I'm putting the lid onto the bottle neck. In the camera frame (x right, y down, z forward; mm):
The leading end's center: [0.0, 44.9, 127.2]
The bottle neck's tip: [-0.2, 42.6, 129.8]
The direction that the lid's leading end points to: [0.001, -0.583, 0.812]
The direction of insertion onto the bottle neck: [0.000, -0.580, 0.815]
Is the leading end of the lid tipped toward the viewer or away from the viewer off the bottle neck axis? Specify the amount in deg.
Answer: 0°

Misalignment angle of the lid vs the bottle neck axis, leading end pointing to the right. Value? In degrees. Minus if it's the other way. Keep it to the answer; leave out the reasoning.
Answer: 0

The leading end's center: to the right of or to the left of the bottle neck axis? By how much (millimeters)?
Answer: right, 0.2 mm
